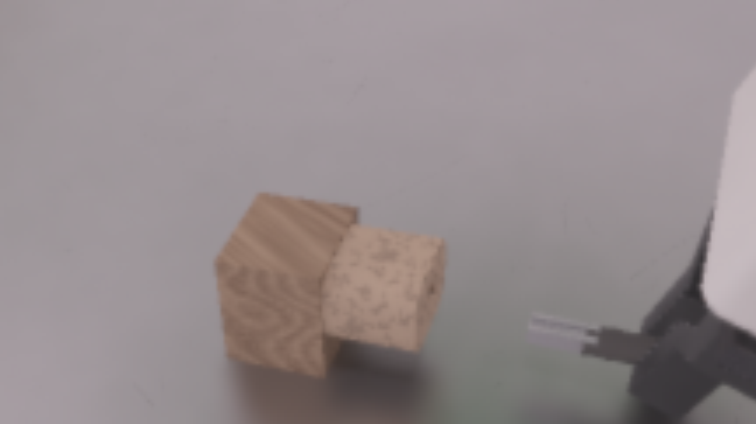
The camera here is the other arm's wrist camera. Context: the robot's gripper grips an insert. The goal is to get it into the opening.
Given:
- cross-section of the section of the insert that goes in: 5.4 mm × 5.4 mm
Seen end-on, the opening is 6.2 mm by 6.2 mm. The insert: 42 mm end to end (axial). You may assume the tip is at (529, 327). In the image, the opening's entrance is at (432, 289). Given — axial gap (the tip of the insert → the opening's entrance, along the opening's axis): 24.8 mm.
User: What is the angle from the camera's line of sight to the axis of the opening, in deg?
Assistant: 80
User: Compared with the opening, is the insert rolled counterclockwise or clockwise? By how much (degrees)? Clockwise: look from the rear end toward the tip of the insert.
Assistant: Can't tell exactly from this view: probably between 21° clockwise and 53° counterclockwise. A closer look or another angle would help.
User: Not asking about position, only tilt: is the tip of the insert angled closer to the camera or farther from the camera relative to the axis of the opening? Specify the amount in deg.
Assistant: Can't tell exactly from this view: probably between 5° closer and 33° farther. I'd look again from closer, or from another side.
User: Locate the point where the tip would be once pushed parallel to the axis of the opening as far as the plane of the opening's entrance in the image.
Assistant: (432, 310)
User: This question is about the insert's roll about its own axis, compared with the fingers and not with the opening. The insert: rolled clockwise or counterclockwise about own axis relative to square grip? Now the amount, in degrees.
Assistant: Unclear from this view: probably between 16° clockwise and 58° counterclockwise. A closer look or another angle would help.
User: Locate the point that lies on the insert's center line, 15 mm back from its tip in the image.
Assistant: (591, 340)
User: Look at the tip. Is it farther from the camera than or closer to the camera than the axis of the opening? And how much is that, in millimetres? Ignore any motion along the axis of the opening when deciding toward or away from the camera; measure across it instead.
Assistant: Can't tell exactly from this view: somewhere between 1.0 mm closer and 19.0 mm farther. I'd look again from closer, or from another side.
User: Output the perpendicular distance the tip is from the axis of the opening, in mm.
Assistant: 7.1
